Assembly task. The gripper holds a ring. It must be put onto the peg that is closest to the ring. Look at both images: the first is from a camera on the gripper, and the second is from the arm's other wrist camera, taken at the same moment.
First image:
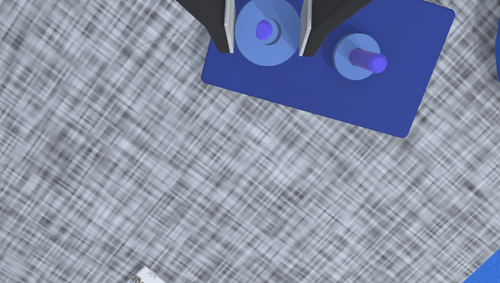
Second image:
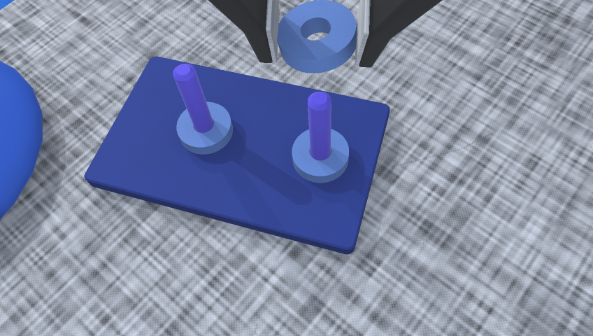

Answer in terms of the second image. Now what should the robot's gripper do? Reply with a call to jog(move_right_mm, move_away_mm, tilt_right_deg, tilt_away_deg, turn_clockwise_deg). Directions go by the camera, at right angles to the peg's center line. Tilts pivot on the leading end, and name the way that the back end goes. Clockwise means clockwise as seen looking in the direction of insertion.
jog(0.0, 0.0, 7, -1, 0)
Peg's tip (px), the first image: [262, 29]
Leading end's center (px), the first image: [265, 31]
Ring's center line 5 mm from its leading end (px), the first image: [268, 31]
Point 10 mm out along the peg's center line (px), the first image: [263, 30]
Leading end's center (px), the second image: [318, 43]
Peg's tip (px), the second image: [319, 98]
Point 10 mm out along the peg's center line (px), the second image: [319, 79]
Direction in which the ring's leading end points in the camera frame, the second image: [0.17, 0.49, 0.85]
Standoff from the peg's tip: 26.7 mm
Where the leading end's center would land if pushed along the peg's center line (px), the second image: [319, 98]
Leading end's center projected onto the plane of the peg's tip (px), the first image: [262, 29]

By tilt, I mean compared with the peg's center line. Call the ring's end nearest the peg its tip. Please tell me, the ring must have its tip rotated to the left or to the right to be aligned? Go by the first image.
To the right.
